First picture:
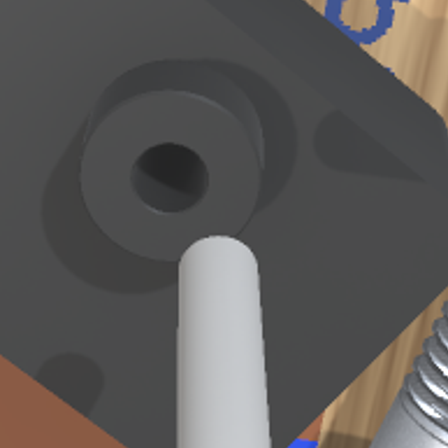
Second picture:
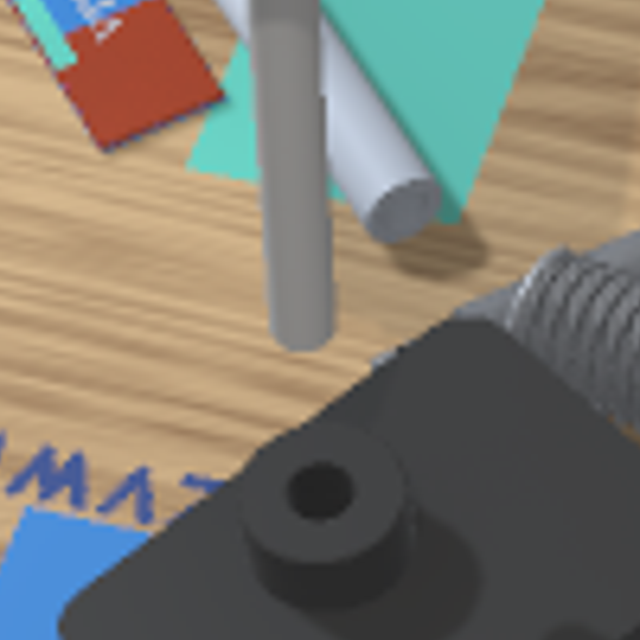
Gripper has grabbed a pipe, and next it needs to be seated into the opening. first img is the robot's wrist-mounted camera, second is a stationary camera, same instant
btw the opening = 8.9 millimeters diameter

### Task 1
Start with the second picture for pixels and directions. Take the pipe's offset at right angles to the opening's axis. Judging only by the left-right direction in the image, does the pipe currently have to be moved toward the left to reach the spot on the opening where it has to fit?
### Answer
Yes

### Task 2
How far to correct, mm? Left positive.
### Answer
1.5 mm

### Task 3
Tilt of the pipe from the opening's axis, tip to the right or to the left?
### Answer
Left

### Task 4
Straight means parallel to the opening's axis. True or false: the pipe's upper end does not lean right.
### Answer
false

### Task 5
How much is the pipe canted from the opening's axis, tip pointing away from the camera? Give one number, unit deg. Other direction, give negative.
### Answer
-1

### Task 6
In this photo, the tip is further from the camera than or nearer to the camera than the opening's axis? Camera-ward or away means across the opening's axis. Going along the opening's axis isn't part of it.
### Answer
Further

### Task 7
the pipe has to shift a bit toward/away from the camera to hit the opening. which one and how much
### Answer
toward, 6.4 mm
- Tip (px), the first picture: [218, 271]
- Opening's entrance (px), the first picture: [169, 179]
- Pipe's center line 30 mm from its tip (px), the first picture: [223, 429]
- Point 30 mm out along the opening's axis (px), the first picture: [155, 288]
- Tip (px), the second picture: [302, 326]
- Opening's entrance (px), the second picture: [321, 491]
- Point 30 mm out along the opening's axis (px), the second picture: [295, 352]
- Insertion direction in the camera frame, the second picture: [0.00, 0.49, 0.87]
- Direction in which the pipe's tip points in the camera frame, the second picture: [-0.07, 0.52, 0.85]
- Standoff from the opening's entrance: 26.7 mm
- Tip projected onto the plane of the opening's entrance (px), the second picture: [325, 449]
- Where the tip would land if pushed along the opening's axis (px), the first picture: [224, 176]

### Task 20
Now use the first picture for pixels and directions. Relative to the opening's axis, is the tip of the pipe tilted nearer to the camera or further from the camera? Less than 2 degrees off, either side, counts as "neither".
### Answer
Nearer

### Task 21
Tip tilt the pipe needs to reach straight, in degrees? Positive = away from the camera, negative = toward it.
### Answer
+4°
